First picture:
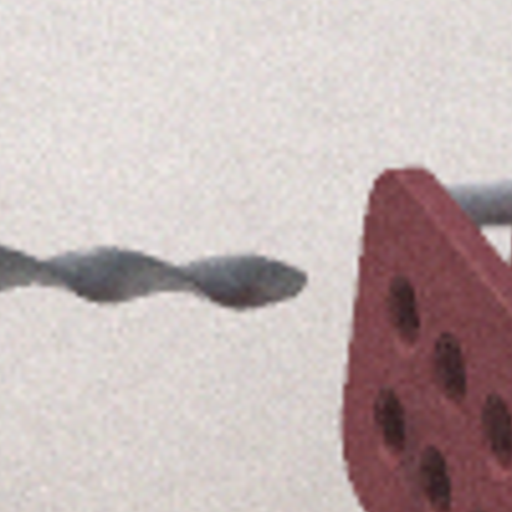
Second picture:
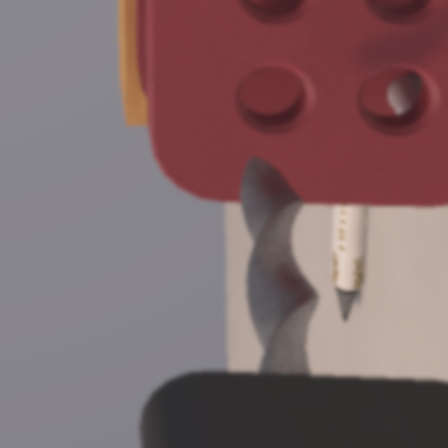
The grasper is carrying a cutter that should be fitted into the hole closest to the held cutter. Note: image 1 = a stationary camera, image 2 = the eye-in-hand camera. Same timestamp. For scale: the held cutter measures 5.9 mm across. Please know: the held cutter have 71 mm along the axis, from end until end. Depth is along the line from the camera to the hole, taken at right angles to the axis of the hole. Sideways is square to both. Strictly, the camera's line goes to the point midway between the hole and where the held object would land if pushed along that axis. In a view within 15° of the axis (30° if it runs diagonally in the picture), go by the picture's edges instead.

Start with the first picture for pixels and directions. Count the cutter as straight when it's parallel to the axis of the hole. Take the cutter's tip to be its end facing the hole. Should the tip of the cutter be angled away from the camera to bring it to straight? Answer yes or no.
no
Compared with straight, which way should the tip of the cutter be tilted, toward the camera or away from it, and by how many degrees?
Toward the camera, 4°
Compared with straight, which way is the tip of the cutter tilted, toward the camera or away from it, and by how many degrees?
Away from the camera, 4°
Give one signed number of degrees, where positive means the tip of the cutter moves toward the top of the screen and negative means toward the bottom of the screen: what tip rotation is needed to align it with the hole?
7
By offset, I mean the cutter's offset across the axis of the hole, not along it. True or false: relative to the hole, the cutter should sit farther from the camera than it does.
False
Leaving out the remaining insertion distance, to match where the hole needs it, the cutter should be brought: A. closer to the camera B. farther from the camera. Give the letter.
A
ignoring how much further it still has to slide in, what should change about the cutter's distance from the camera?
make it closer
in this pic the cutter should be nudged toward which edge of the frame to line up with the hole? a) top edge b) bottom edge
b
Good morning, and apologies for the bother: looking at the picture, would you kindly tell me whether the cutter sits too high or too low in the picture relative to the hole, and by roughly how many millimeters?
Too high, by 4.0 mm
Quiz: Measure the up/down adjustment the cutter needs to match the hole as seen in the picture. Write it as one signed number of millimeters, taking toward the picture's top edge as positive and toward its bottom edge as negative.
-4.0 mm
